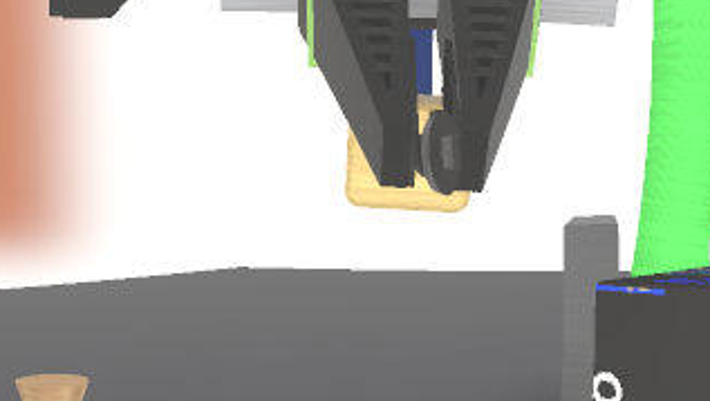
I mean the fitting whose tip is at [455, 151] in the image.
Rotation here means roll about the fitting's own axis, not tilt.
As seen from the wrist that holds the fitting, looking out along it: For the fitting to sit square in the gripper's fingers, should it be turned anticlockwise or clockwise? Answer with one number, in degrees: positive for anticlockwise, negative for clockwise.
7

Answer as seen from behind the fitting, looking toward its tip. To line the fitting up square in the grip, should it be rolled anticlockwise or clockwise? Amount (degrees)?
Anticlockwise, 7 degrees

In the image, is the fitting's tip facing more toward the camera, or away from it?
Toward

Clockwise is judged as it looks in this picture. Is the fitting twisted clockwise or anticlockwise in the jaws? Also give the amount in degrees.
Anticlockwise, 7 degrees

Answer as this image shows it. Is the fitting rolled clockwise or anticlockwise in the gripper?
Anticlockwise
